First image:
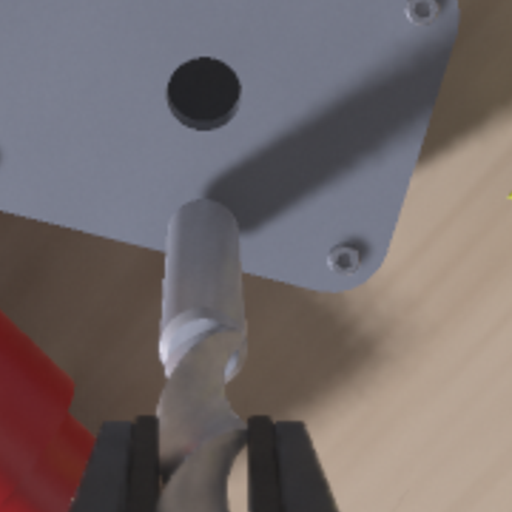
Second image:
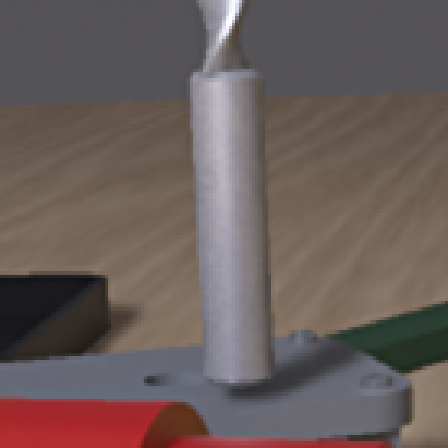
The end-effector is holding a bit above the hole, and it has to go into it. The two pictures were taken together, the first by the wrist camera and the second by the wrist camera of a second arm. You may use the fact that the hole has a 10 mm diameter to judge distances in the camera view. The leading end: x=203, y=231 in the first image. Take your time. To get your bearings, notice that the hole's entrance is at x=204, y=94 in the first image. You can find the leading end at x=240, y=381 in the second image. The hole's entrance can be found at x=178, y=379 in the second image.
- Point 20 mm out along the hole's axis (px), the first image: x=204, y=132
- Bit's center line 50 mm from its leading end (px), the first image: x=203, y=385
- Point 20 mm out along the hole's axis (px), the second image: x=170, y=239
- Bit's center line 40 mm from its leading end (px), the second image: x=225, y=80
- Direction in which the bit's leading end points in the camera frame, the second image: [0.04, 0.96, 0.28]
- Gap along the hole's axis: 2.6 mm
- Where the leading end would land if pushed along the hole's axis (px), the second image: x=241, y=400
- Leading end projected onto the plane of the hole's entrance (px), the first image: x=203, y=224

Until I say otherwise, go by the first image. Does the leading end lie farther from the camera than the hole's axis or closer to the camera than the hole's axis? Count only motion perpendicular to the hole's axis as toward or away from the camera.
Farther

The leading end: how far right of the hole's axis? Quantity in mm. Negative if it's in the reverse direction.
-0.2

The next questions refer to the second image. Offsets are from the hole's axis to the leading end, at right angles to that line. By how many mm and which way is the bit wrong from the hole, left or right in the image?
8.5 mm right

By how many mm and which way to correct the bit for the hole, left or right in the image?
8.5 mm left
